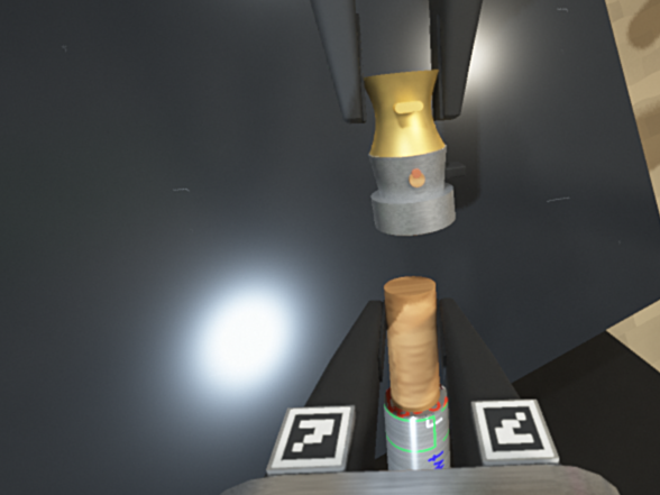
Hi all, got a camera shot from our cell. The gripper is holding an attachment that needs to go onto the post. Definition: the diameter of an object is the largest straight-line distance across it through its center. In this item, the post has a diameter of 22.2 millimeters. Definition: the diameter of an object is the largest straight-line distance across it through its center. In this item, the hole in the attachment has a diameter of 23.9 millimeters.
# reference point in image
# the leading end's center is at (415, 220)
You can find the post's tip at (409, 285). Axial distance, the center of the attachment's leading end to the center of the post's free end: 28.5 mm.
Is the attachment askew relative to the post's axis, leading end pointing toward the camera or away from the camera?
away
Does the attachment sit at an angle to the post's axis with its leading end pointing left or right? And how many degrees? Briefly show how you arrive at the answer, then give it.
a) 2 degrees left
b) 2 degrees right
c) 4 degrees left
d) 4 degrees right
Leading end at (415, 220)
50 mm back along its center line: (401, 95)
If it were straight, that would be at (409, 95)
The difference has a component of 8.1 px left
At about 2.62 px/mm, that's 8.1 / 2.62 = 3.1 mm
Its tail end leans asin(3.1 / 50) = 4° that way, so its leading end points right
=> d
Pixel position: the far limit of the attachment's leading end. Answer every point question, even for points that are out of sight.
(414, 208)
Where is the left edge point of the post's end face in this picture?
(384, 286)
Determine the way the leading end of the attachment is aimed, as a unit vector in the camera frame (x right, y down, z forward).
[0.10, 0.94, 0.32]
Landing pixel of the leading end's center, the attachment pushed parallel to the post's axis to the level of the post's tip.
(418, 285)
